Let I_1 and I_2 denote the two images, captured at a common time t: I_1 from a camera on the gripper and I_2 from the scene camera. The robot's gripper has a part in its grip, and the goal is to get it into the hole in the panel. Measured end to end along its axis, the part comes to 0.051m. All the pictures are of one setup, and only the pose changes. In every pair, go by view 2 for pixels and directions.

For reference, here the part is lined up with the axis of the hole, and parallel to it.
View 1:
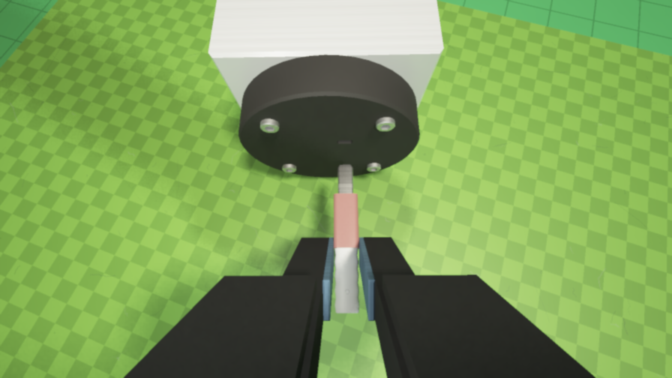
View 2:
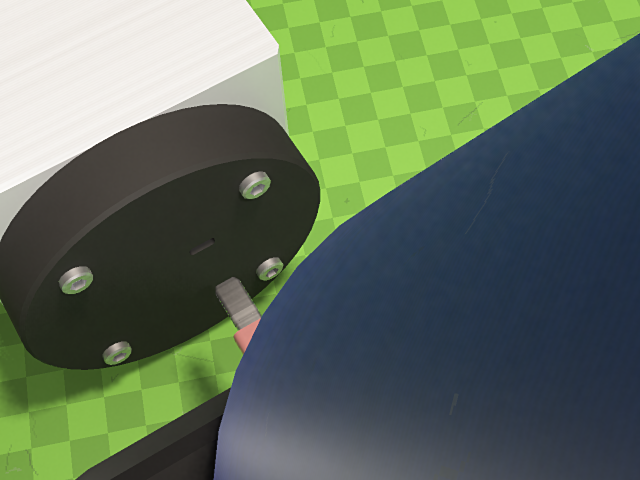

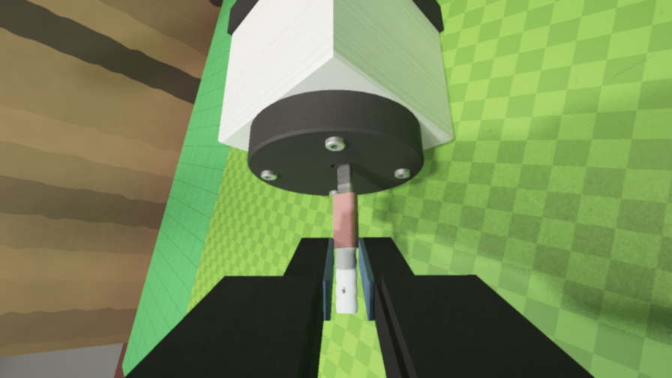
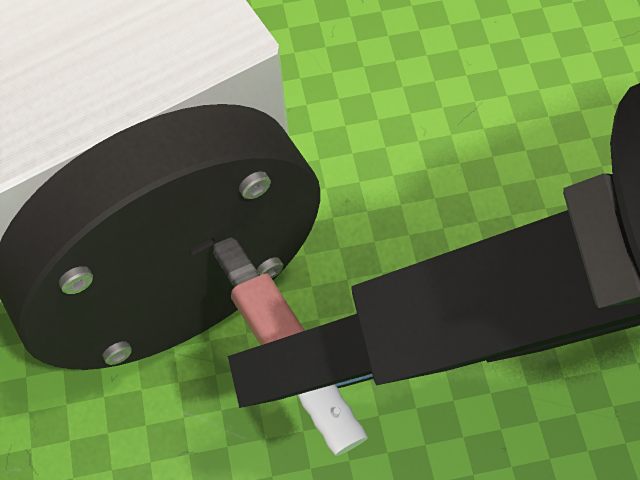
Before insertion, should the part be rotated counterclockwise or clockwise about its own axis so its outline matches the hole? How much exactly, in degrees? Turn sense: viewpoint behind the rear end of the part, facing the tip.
13° counterclockwise

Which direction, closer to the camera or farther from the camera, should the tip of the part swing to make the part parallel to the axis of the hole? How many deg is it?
0°

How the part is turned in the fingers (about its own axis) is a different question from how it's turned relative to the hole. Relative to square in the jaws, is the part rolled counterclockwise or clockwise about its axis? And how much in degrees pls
32° counterclockwise

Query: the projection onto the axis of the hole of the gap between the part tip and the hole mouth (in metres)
0.0014

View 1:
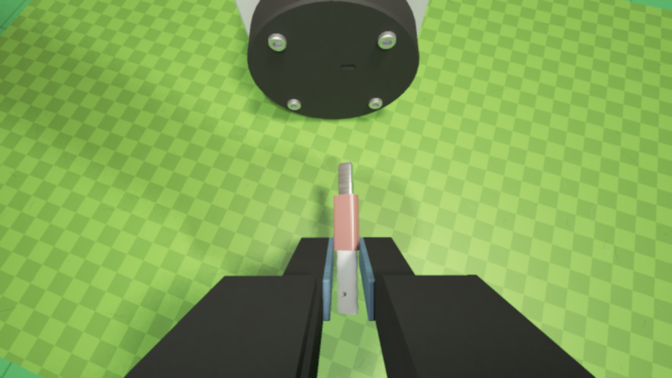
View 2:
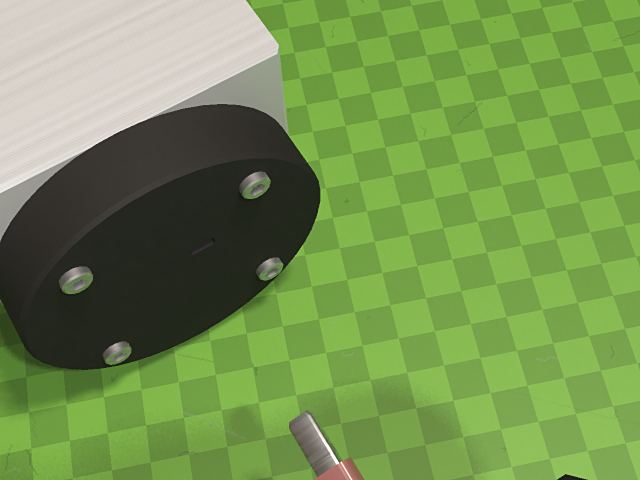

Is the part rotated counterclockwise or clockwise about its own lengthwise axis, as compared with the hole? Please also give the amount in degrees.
30° counterclockwise

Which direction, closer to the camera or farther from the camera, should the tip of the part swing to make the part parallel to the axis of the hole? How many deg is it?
10° farther

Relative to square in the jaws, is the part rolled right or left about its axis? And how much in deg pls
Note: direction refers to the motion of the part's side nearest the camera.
30° left

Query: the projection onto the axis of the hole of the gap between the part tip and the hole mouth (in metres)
0.0427
